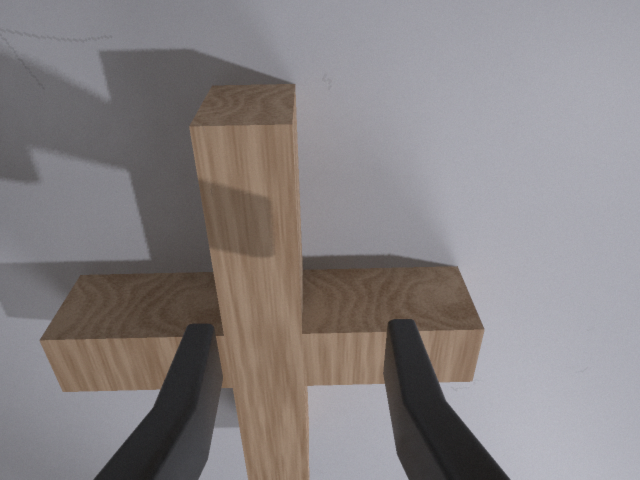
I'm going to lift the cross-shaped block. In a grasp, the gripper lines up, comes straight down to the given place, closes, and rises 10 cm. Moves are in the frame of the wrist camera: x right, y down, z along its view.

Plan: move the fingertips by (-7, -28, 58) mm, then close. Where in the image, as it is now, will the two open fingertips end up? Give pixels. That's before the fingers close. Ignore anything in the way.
(232, 231) and (341, 229)

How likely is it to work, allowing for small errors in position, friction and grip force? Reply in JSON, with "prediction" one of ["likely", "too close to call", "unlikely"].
{"prediction": "too close to call"}

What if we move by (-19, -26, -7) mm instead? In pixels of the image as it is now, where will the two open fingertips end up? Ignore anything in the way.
(122, 237) and (300, 234)

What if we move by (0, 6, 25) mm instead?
(237, 355) and (372, 352)

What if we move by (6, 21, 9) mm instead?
(250, 431) and (404, 427)

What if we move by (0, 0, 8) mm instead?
(225, 346) and (380, 342)

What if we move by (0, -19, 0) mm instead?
(219, 266) and (385, 262)

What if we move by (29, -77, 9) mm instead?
(346, 26) and (499, 23)

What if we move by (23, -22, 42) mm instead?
(320, 249) and (440, 246)
